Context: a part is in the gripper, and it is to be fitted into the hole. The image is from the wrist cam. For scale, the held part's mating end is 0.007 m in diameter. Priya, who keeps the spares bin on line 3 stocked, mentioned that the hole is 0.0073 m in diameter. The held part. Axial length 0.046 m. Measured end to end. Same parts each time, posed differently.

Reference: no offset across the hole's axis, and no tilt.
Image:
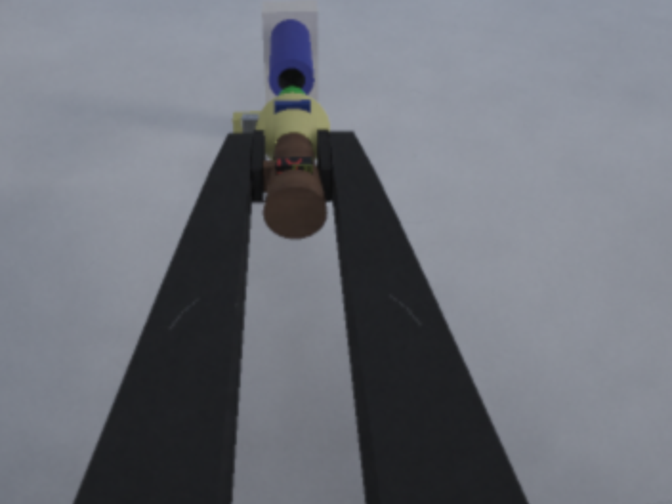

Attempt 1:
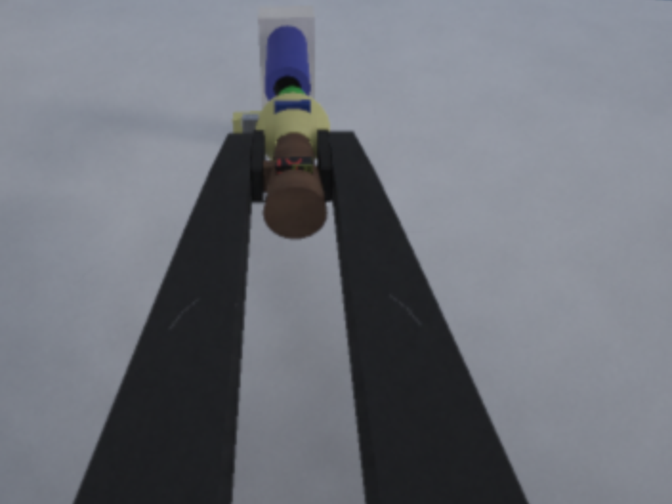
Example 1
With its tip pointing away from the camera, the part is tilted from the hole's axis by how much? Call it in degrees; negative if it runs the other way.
0
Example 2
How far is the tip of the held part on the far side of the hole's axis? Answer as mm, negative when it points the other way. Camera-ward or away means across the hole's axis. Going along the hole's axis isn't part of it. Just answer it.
-0.8
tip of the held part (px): [292, 99]
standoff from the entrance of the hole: 7.9 mm
